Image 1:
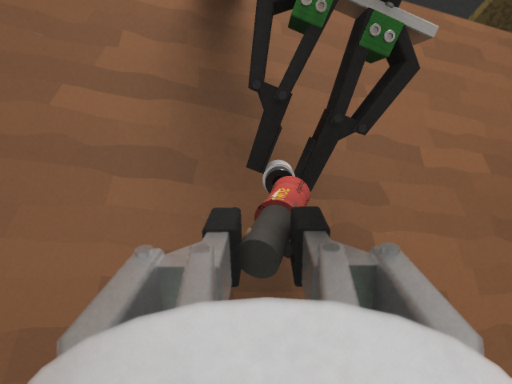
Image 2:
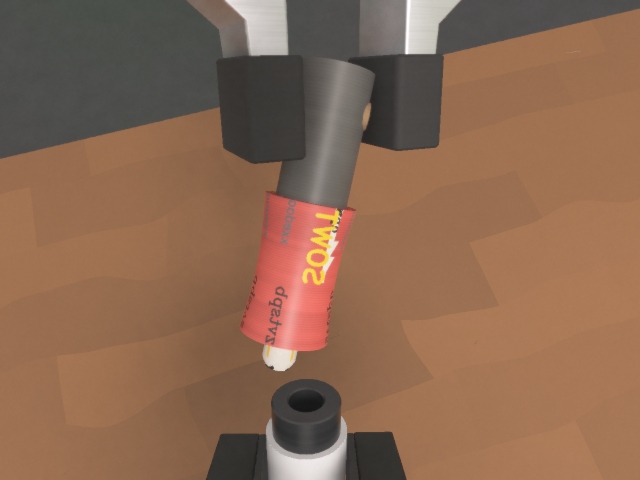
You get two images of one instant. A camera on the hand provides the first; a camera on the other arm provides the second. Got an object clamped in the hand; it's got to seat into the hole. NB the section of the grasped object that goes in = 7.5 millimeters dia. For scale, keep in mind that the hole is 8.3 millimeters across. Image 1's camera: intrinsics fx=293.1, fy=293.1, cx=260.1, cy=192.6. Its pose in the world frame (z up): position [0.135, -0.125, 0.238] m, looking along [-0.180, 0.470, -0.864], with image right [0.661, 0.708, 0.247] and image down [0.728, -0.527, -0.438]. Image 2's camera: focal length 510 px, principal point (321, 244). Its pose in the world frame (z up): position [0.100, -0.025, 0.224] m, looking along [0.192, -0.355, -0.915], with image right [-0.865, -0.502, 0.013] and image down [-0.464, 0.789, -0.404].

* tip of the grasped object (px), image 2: (277, 365)
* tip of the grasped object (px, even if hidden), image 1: (293, 188)
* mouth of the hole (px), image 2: (306, 399)
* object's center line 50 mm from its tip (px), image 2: (323, 141)
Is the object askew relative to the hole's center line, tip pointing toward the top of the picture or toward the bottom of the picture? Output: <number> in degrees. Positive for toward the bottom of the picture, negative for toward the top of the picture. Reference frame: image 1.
-7
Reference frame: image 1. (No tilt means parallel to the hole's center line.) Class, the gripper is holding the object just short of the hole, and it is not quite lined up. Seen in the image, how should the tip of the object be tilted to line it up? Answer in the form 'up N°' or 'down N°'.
down 7°
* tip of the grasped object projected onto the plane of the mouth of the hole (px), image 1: (291, 183)
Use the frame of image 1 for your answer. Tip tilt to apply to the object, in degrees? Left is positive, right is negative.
+16°
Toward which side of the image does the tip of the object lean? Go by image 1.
Right
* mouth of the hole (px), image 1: (279, 183)
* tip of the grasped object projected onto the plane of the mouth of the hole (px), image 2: (278, 405)
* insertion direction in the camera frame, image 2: [0.00, 0.93, 0.37]
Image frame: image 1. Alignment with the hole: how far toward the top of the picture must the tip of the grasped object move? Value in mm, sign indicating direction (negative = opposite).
0.3
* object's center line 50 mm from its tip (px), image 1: (269, 236)
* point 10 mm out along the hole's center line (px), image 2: (305, 363)
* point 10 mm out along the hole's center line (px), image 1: (280, 187)
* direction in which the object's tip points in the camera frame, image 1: [0.29, -0.38, 0.88]
